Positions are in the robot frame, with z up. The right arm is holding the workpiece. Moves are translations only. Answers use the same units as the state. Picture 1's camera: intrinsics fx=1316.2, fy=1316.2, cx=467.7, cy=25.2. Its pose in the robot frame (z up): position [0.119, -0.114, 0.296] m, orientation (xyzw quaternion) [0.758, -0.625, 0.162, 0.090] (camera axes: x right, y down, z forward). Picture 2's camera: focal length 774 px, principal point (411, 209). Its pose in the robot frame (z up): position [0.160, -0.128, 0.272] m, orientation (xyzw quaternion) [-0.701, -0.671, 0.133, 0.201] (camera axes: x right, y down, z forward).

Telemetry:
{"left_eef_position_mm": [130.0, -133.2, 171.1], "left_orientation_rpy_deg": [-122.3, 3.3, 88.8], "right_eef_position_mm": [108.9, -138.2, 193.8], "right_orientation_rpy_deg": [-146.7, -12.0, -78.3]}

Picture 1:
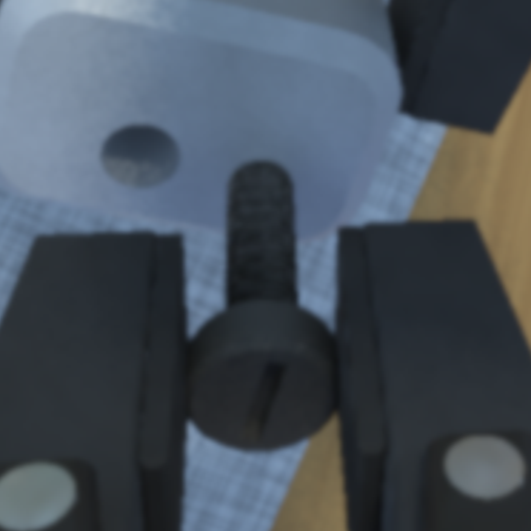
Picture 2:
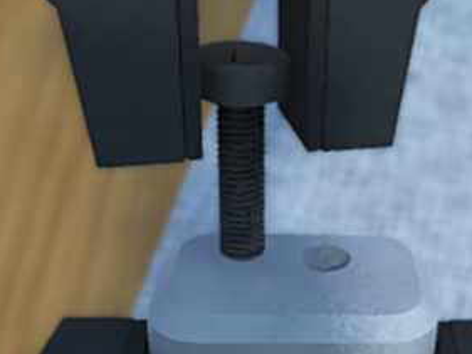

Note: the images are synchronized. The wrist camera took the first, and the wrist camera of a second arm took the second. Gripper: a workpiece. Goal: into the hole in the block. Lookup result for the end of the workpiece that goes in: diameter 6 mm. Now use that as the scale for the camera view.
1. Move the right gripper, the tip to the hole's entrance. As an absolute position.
[109.6, -127.6, 192.3]
